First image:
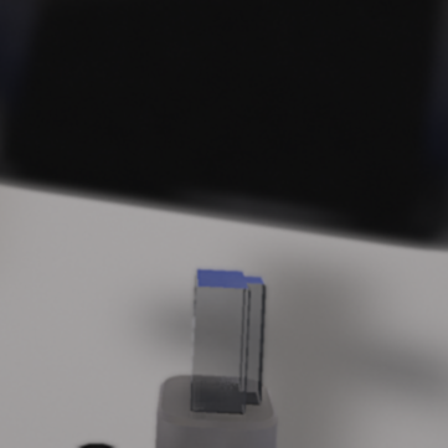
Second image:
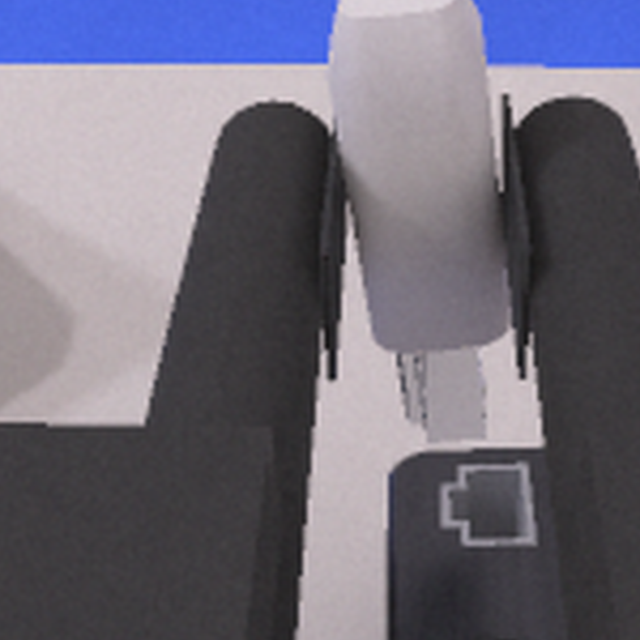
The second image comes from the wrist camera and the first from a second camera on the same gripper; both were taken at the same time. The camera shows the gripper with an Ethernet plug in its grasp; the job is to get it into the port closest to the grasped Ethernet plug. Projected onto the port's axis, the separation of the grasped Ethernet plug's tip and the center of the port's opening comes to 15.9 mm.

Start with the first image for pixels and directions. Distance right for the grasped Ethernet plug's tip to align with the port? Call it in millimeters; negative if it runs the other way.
-4.9

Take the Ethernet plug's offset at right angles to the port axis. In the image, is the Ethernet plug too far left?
No

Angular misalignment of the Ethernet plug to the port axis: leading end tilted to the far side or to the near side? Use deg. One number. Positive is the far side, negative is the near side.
0.1

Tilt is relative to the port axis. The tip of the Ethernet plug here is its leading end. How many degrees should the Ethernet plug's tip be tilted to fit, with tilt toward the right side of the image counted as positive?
5.9°

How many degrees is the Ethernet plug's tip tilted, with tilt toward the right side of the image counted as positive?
-5.9°
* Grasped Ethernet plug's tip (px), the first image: [221, 278]
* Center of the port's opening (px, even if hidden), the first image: [201, 149]
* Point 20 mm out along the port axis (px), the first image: [178, 304]
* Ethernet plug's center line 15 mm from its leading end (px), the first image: [216, 396]
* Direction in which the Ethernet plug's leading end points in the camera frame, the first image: [0.04, -1.00, 0.02]
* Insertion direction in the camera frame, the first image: [0.15, -0.99, 0.01]
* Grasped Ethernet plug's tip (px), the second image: [456, 407]
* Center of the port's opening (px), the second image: [496, 503]
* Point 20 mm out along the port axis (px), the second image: [499, 378]
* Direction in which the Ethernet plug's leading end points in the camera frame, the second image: [0.12, 0.85, 0.52]
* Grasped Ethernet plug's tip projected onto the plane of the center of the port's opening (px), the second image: [455, 505]
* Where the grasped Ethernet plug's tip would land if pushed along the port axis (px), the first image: [239, 155]

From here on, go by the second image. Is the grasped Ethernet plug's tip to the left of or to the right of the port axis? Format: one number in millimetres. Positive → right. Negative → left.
-4.9

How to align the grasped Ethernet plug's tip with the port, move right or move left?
Right
